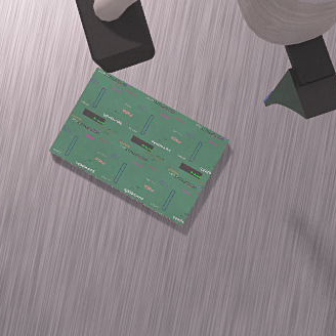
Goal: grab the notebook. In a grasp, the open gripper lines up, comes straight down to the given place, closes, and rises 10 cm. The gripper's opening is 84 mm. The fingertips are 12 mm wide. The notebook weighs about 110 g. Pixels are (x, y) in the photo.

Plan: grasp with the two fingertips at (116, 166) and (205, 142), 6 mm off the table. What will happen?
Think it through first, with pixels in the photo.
Way in: a finger hits the notebook at (117, 171).
Answer: A finger hits the notebook on the way in.
